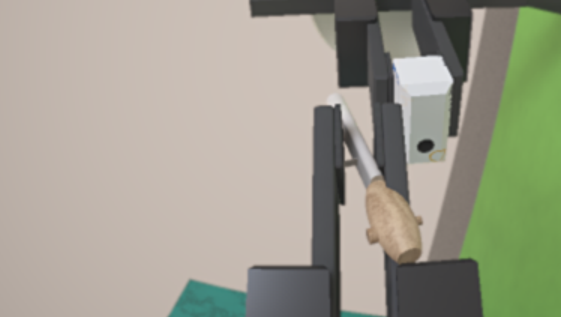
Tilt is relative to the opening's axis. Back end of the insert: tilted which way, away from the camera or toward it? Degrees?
Away from the camera, 3°
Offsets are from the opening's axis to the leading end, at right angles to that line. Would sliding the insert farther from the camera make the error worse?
No
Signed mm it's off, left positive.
20.9 mm
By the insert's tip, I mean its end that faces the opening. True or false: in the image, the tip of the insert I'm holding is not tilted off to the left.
False
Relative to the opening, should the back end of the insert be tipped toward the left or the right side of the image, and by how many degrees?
Toward the left side, 12 degrees
